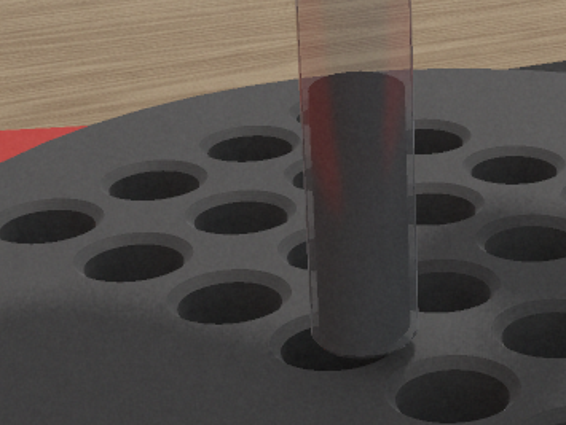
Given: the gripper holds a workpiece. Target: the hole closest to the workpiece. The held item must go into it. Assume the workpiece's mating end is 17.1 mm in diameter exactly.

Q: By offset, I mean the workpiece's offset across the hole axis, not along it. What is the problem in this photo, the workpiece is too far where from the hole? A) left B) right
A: B

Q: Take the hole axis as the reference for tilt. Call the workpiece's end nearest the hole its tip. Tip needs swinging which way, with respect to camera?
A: Toward the camera.

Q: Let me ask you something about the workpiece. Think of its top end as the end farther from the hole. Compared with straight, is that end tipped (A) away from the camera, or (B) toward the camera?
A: B

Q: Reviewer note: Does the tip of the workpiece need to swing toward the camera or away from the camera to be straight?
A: The tip needs to swing 3° toward the camera.

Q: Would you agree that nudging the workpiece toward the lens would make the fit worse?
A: Yes

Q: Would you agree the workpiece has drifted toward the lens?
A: Yes
